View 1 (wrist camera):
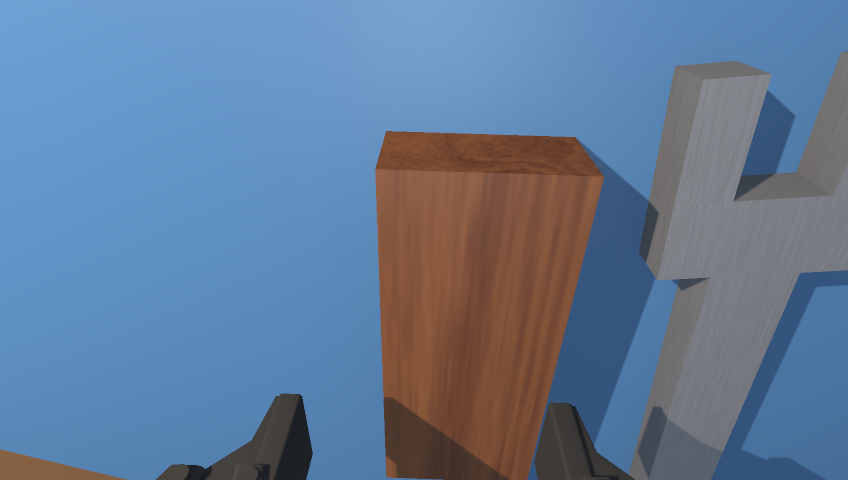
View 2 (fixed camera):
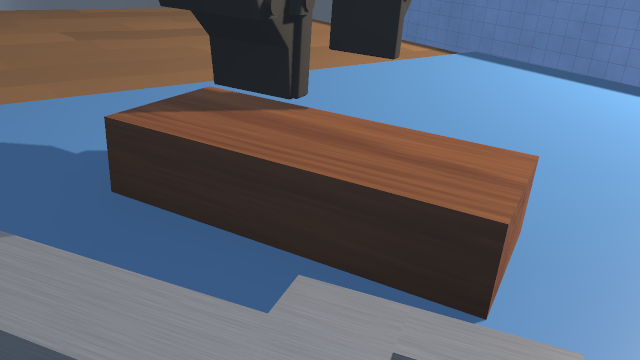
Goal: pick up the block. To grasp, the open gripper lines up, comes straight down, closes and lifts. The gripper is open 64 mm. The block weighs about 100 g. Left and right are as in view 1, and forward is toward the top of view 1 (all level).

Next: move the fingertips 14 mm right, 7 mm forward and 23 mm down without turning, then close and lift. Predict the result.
It's held firmly, and lifts cleanly.

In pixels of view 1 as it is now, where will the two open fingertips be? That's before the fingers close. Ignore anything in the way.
(368, 347) and (575, 353)

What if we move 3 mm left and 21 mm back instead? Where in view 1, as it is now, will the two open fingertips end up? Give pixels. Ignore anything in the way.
(308, 468) and (521, 476)

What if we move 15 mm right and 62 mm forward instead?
(339, 235) and (656, 244)

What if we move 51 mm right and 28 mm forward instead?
(501, 357) and (769, 365)

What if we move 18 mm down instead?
(321, 374) and (529, 381)
